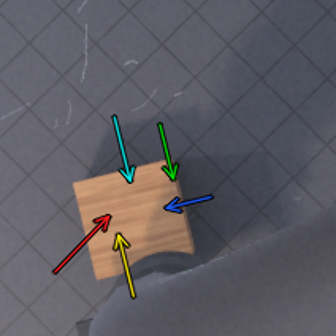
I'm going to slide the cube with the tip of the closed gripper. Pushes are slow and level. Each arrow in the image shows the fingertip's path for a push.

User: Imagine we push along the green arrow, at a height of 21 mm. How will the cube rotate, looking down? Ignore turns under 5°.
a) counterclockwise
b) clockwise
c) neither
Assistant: b
